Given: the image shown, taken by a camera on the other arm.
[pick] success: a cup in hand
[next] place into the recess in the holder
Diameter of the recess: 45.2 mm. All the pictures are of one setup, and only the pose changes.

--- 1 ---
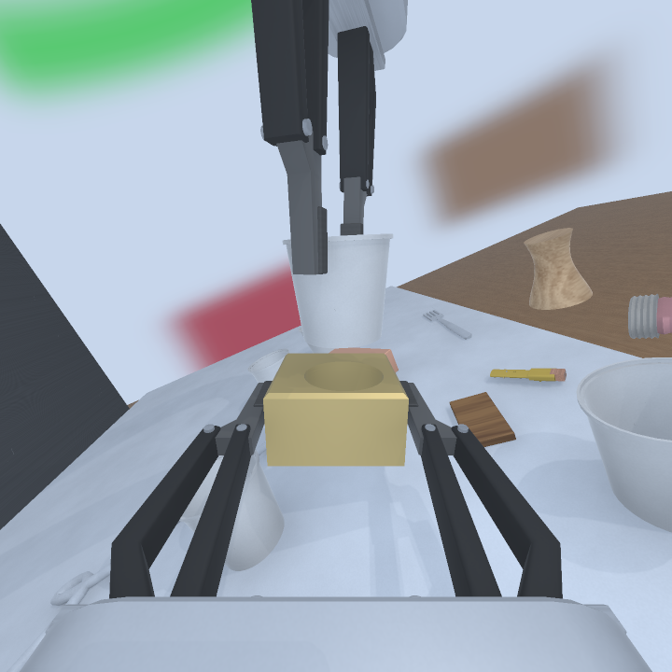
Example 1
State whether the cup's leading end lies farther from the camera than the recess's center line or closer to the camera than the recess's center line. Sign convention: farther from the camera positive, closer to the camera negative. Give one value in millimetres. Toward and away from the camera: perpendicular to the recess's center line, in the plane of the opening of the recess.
0.3

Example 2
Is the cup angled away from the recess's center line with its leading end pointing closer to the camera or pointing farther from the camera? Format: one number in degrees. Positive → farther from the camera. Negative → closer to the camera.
2

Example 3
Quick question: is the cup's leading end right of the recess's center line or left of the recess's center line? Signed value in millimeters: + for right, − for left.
-0.8

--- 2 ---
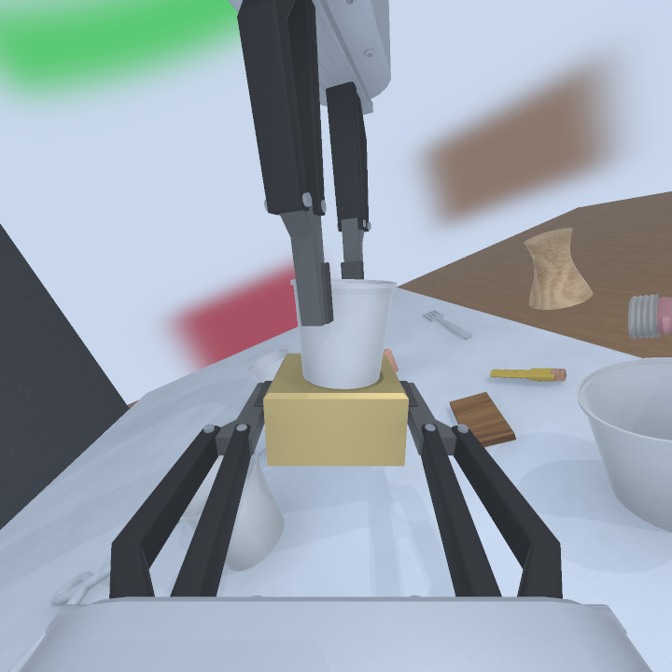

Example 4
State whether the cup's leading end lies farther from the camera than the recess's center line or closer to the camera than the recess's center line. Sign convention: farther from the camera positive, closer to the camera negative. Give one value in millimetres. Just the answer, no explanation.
-1.8

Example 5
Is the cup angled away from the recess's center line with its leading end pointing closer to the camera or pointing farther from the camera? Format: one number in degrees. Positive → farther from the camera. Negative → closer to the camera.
-2

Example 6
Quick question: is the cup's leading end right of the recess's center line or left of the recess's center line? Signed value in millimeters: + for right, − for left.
-1.5

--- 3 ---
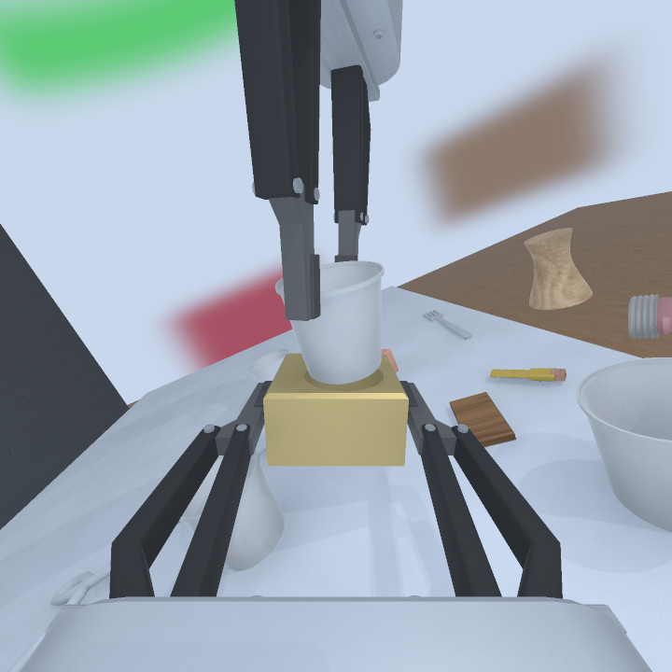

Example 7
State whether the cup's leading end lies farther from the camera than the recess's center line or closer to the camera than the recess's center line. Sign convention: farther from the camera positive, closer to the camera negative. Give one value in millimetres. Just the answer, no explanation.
3.8

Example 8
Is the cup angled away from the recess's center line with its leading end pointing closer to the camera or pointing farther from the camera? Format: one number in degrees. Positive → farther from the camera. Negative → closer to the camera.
11

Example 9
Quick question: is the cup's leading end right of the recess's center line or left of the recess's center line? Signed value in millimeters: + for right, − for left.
0.2

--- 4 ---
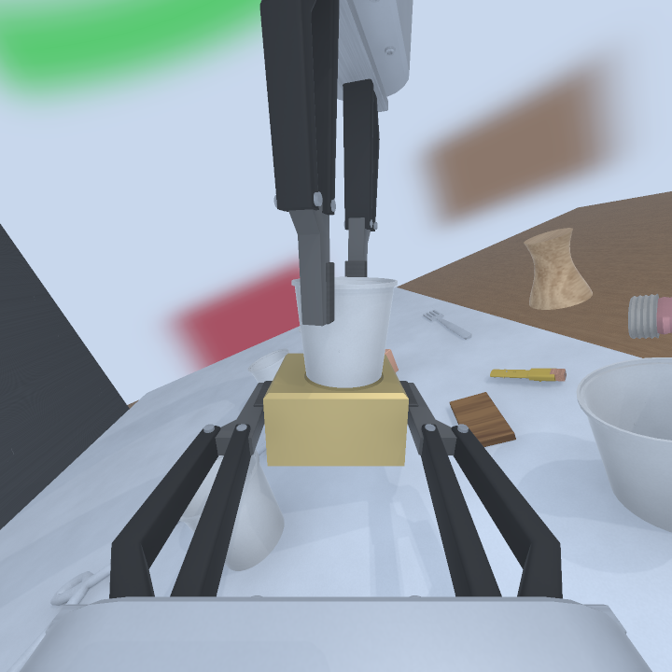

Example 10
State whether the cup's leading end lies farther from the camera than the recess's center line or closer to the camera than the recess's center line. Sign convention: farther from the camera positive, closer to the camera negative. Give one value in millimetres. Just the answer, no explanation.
0.0

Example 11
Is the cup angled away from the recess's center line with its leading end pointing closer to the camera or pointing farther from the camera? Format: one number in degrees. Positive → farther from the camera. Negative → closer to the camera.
0

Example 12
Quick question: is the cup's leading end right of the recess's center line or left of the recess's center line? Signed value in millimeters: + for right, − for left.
0.0

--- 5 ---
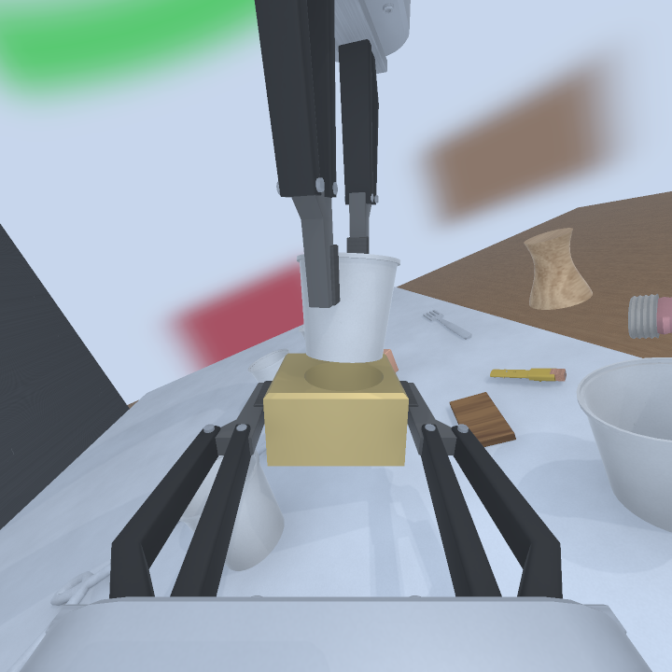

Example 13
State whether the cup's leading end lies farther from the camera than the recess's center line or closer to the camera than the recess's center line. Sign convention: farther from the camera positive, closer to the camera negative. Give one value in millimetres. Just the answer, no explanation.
0.1

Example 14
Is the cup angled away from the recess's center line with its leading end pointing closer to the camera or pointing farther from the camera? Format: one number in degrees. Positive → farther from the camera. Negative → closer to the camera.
-7

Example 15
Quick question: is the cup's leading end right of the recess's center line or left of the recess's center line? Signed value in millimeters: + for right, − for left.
0.1
